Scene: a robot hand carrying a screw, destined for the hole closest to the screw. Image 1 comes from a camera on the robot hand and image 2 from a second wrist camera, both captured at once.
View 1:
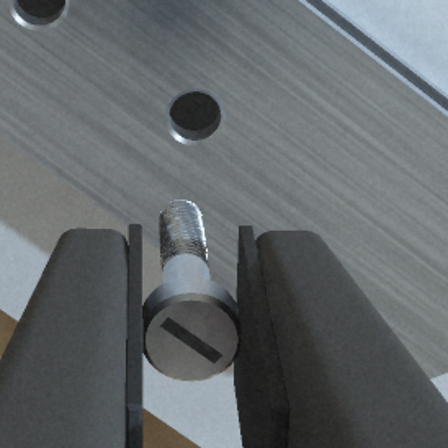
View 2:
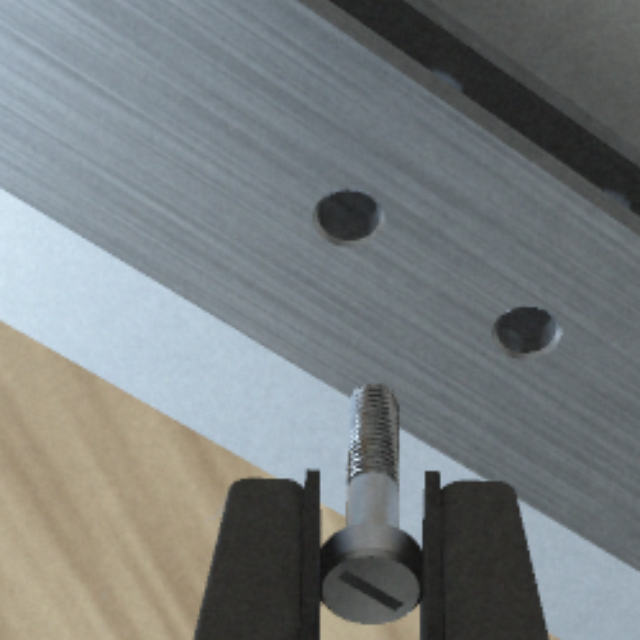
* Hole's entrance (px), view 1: [195, 117]
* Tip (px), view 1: [180, 218]
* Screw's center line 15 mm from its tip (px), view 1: [188, 303]
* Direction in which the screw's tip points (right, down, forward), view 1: [0.04, -0.37, 0.93]
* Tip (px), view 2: [374, 401]
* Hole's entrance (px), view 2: [349, 218]
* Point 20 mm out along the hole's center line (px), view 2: [345, 365]
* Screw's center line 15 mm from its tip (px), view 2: [371, 535]
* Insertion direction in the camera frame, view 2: [-0.01, -0.61, 0.79]
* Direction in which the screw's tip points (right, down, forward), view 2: [0.00, -0.59, 0.81]
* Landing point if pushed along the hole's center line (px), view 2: [375, 214]
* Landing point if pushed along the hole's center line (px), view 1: [173, 121]
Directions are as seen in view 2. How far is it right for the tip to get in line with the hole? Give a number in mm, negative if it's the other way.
-2
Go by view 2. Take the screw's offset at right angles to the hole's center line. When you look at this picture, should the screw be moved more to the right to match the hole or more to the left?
left
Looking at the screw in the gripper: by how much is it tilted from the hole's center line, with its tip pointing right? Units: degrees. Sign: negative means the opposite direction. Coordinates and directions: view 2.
1
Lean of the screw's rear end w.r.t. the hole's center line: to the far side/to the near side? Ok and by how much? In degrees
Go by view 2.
1 degree to the near side
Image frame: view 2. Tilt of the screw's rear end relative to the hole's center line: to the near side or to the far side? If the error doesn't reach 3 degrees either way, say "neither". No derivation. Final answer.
neither
